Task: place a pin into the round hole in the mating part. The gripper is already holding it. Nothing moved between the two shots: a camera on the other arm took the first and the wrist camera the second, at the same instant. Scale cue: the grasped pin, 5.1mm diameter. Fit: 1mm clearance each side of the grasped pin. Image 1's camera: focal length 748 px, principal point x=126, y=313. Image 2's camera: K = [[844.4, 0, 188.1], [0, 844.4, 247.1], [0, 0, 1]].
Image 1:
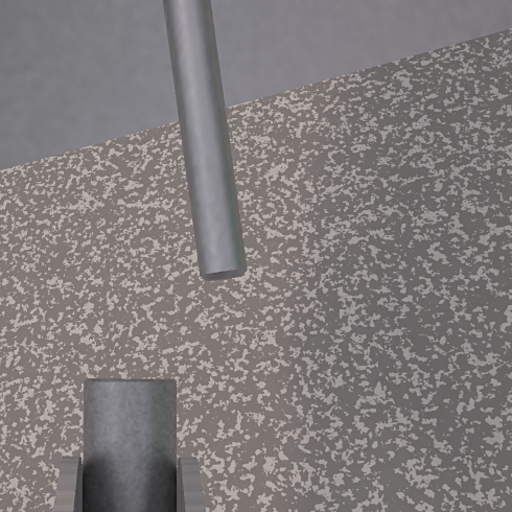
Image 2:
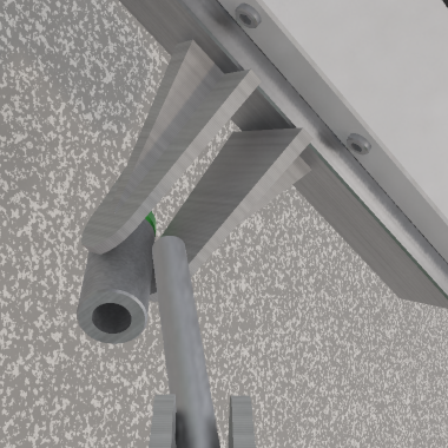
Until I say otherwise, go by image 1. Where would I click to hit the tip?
x=224, y=278
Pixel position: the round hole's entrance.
x=129, y=378
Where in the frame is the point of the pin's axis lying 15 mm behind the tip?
x=205, y=139
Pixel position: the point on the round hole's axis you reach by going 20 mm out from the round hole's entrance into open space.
x=130, y=233
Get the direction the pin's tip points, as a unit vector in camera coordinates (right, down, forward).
[0.13, 0.99, -0.03]
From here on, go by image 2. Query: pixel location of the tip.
x=168, y=246
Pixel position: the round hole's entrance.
x=111, y=318
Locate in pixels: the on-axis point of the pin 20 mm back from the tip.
x=182, y=339
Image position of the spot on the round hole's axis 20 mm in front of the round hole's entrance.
x=99, y=399
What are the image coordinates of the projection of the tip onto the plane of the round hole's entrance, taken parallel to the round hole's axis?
x=171, y=208
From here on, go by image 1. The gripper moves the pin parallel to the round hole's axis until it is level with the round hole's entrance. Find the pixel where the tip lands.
x=224, y=379
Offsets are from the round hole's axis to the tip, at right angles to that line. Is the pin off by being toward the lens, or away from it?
Toward the lens, 22.8 mm.
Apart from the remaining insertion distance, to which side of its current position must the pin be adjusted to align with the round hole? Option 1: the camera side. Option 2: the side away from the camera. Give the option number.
2
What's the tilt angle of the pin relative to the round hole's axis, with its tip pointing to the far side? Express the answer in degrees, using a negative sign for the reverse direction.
4
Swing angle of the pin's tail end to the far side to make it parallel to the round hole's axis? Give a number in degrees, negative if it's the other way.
4
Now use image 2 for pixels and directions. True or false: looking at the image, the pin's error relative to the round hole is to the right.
True
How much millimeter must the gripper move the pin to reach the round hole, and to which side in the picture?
7.8 mm to the left
